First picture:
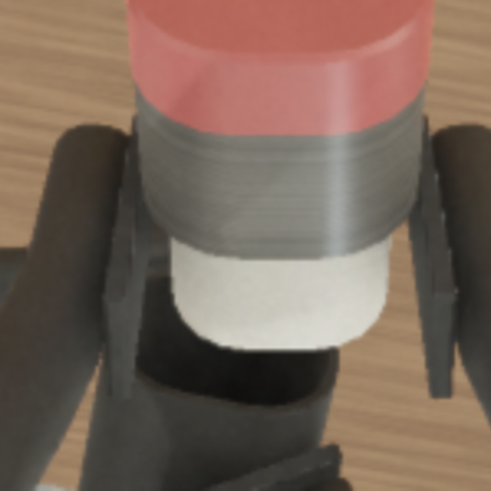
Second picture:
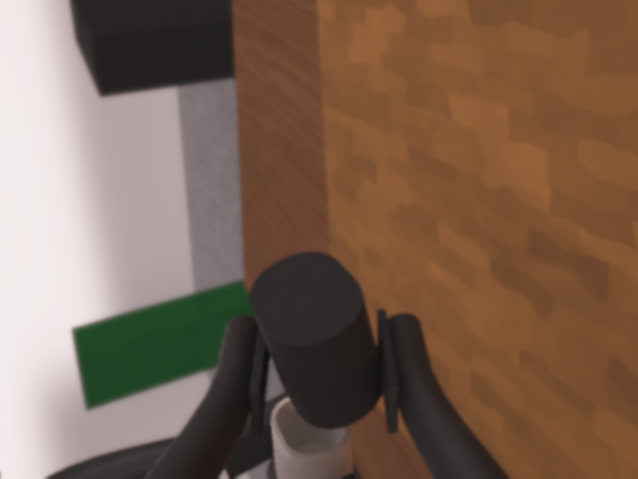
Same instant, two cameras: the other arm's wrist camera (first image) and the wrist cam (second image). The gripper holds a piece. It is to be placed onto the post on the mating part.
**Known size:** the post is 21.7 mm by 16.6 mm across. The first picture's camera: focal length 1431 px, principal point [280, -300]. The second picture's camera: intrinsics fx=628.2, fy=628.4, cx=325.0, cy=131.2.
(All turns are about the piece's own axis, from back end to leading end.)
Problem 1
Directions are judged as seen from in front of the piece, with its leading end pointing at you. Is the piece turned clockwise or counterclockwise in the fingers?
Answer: Clockwise
